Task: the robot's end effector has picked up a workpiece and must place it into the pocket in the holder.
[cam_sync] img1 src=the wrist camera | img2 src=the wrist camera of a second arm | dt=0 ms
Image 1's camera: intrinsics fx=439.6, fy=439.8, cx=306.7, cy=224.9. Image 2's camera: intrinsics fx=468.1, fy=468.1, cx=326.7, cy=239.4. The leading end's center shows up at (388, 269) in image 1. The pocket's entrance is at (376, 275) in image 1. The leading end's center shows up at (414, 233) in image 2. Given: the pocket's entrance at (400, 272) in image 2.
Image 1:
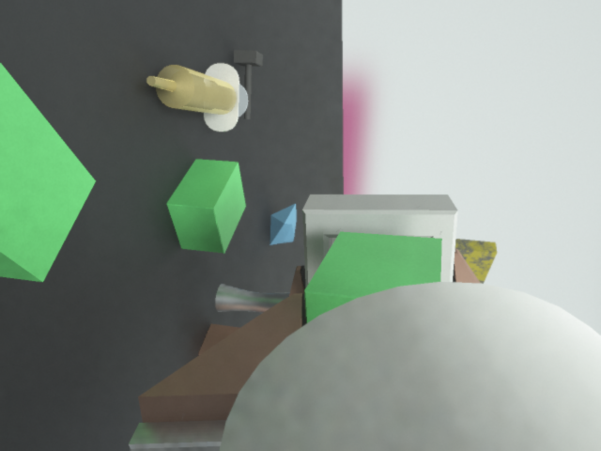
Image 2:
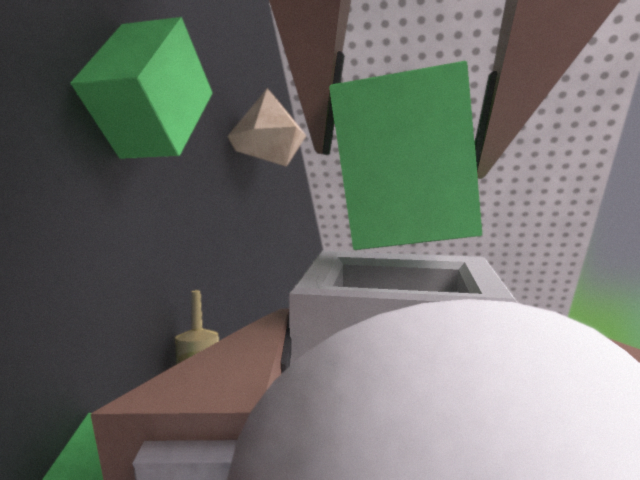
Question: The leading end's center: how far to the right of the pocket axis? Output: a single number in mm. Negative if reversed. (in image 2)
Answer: 3.8
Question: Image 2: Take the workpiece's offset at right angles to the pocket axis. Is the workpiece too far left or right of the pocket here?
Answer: right
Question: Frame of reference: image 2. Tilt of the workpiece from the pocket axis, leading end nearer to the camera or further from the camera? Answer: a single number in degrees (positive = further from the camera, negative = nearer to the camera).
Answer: 2
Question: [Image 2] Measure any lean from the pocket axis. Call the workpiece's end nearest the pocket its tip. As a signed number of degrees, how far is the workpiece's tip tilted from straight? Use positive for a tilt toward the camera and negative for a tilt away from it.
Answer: -2°
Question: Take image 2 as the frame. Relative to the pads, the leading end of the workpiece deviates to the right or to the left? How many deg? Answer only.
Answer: right, 17°
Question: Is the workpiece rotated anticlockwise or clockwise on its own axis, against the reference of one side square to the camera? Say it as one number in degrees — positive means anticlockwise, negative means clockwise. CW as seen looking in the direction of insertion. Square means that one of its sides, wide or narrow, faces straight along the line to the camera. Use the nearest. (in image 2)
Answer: 0
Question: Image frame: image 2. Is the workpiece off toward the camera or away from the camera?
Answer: away from the camera
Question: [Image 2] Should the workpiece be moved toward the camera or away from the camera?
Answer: toward the camera
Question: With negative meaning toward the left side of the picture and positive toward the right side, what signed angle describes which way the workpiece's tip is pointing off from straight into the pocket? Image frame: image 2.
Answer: +9°
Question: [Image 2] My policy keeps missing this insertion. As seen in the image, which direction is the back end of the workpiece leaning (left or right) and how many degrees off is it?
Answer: Left, 9 degrees
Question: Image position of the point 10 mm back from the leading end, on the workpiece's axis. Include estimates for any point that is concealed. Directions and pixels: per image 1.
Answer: (385, 283)
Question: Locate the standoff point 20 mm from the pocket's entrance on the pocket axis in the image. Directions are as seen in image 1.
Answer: (377, 301)
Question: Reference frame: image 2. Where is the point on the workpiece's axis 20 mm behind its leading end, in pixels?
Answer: (406, 164)
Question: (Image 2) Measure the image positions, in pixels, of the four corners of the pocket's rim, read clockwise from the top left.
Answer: (343, 258), (458, 263), (472, 291), (330, 284)
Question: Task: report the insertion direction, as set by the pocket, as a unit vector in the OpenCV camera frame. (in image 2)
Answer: [0.00, 0.98, 0.20]
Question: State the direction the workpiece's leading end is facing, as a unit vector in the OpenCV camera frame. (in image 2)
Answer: [0.15, 0.97, 0.20]
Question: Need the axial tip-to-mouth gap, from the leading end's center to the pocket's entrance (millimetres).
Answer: 10.2 mm
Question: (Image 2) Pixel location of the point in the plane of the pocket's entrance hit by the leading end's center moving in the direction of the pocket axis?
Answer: (413, 267)
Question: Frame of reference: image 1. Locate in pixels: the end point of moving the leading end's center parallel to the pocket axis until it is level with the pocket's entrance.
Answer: (387, 258)
